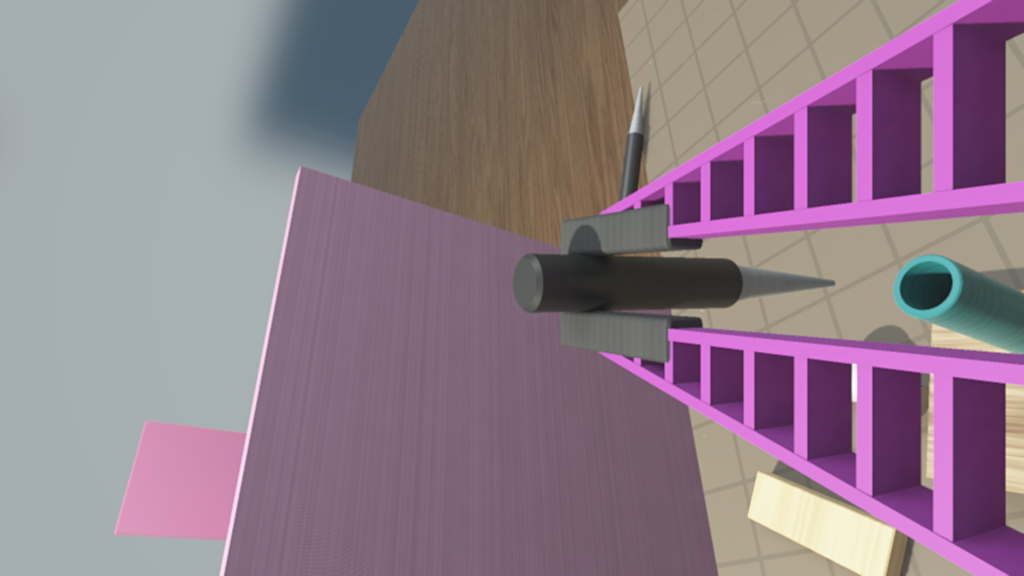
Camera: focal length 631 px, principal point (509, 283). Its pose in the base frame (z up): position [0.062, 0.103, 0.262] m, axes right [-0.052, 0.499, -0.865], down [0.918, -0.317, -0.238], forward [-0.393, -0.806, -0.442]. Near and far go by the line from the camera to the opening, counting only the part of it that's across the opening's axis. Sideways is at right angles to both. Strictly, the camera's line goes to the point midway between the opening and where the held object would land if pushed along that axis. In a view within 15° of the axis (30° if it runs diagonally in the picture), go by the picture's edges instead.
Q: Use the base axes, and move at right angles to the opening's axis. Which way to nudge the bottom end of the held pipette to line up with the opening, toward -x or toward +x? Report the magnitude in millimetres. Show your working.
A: Move toward the bottom of the picture ≈ -8.3 mm, along [0.77, -0.63, 0.00]
Move further from the camera ≈ -15.1 mm, along [-0.63, -0.77, 0.00]
x: -8.3 × 0.77 + -15.1 × -0.63 = 3.1 mm
So: +x, 3.1 mm
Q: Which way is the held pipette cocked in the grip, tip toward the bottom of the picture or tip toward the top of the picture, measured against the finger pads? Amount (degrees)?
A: 0 degrees
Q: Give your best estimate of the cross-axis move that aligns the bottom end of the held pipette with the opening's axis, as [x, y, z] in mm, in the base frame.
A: [3.1, 16.9, 0.0]
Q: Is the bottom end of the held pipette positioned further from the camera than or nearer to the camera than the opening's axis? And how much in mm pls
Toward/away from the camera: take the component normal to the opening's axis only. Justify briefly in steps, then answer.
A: Tip at (832, 283), opening at (925, 285)
Gap along the axis ≈ 13.1 mm
Pushed straight in, it lands at (861, 294)
Its miss has a component of 52.5 px further from the camera
Scale that way ≈ 3.49 px/mm
Offset = 52.5 / 3.49 = 15.0 mm
So: Further, 15.0 mm
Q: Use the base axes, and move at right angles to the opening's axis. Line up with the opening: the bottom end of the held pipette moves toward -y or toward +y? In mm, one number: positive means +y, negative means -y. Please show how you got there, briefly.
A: Move toward the bottom of the picture ≈ -8.3 mm, along [0.77, -0.63, 0.00]
Move further from the camera ≈ -15.1 mm, along [-0.63, -0.77, 0.00]
y: -8.3 × -0.63 + -15.1 × -0.77 = 16.9 mm
So: 16.9
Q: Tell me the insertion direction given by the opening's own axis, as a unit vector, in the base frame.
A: [0.00, 0.00, -1.00]
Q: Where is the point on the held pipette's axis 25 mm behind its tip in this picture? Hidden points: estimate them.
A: (767, 283)
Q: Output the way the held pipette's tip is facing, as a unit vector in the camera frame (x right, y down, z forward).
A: [0.89, 0.00, 0.45]
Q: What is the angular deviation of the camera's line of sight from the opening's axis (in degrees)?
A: 32 degrees
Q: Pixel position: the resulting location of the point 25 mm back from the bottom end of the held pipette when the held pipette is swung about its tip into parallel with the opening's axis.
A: (769, 260)
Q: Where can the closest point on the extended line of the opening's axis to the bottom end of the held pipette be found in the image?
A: (895, 273)
